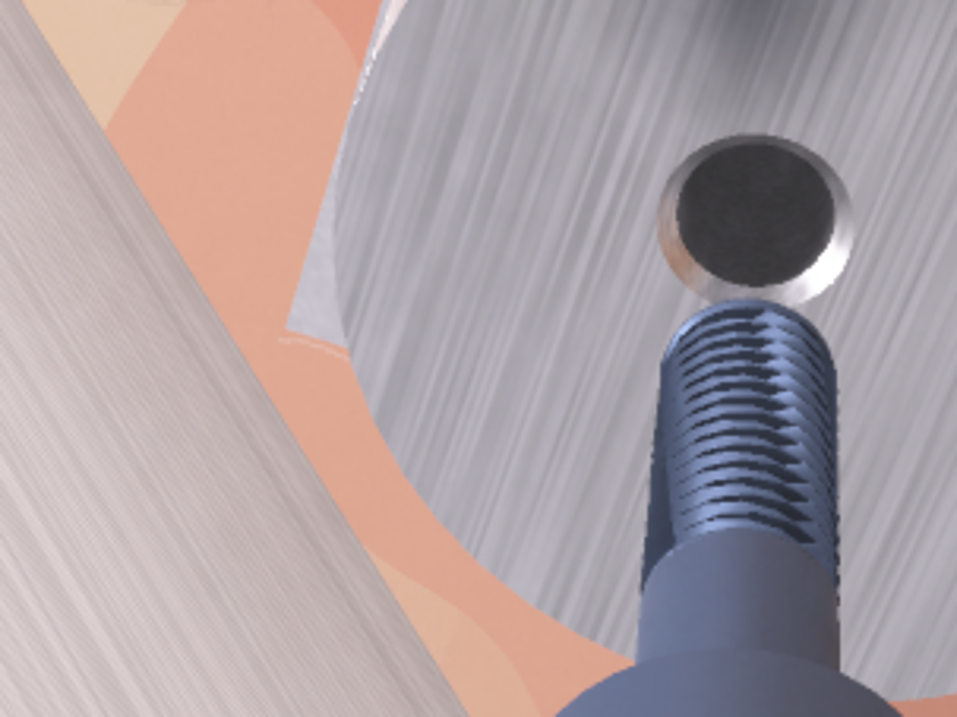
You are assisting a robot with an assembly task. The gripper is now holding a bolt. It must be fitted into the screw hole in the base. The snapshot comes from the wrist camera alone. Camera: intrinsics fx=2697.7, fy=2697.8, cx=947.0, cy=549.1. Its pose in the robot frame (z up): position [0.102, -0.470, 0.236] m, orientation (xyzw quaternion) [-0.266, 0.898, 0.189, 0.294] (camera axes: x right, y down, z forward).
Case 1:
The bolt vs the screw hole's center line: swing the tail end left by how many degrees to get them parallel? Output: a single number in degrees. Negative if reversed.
0

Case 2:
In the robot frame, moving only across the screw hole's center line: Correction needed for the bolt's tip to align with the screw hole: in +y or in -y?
+y

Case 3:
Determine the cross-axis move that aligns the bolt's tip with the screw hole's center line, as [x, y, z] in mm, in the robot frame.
[-0.8, 3.6, -0.8]

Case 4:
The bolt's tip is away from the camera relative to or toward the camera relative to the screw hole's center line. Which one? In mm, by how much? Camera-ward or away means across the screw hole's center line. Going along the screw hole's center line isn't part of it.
3.8 mm toward

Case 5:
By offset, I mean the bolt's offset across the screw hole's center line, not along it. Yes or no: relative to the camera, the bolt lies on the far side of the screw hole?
No

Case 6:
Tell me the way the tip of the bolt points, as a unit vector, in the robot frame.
[0.71, 0.00, -0.70]

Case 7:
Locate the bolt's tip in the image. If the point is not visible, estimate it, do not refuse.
[749, 371]

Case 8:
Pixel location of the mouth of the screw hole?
[755, 224]

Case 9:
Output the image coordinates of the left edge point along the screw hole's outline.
[675, 221]

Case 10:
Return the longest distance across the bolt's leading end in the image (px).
171

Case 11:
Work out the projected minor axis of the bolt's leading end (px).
148

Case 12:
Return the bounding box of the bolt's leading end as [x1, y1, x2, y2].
[663, 296, 834, 444]

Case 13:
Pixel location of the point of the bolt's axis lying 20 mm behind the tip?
[742, 533]

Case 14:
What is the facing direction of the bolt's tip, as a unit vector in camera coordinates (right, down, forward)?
[-0.04, -0.55, 0.83]

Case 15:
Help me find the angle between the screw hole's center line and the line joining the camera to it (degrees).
26

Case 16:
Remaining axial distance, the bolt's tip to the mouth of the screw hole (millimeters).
29.9 mm

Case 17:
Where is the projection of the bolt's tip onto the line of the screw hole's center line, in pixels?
[748, 420]

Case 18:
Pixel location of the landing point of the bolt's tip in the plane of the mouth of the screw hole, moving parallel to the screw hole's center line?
[756, 179]
